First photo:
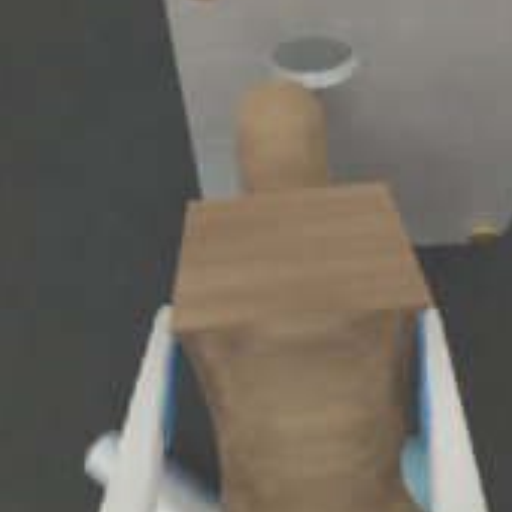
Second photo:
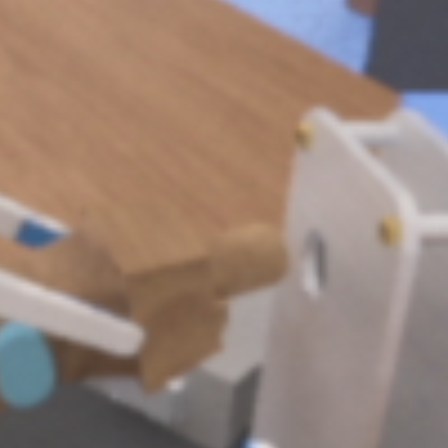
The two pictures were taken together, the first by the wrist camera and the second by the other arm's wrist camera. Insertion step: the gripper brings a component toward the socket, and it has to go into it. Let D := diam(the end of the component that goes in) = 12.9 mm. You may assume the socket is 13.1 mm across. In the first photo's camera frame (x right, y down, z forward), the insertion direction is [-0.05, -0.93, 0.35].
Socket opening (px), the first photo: (312, 63)
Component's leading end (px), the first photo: (274, 92)
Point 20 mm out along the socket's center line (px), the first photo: (318, 181)
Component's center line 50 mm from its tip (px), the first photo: (312, 437)
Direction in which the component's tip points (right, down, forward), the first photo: [-0.11, -0.99, 0.11]
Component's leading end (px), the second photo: (280, 250)
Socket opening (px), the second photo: (313, 264)
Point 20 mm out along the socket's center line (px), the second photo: (214, 266)
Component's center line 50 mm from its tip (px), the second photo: (40, 320)
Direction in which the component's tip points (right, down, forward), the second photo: [0.96, -0.28, 0.04]
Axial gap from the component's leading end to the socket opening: 5 mm
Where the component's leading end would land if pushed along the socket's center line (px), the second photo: (305, 249)
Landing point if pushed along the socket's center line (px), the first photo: (273, 63)
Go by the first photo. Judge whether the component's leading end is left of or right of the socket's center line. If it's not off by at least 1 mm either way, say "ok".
Left
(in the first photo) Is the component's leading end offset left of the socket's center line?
Yes
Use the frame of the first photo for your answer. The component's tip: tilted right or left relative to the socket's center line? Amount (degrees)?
Left, 4 degrees
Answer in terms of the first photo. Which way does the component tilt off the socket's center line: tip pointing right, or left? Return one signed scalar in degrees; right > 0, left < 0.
-4
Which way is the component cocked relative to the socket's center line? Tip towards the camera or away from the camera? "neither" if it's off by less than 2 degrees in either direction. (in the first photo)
Towards
